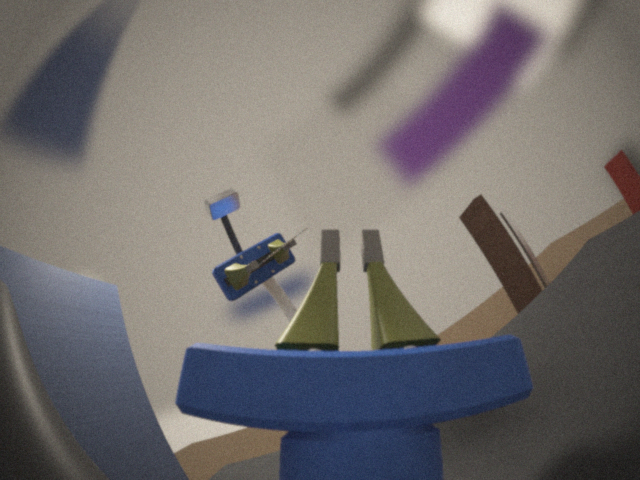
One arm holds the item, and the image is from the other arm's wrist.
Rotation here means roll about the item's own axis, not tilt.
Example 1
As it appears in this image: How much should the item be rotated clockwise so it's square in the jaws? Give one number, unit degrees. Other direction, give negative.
6
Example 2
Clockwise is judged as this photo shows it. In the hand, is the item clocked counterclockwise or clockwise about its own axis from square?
Counterclockwise
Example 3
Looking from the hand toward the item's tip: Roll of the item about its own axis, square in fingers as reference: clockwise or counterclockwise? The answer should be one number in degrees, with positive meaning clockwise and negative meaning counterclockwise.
6
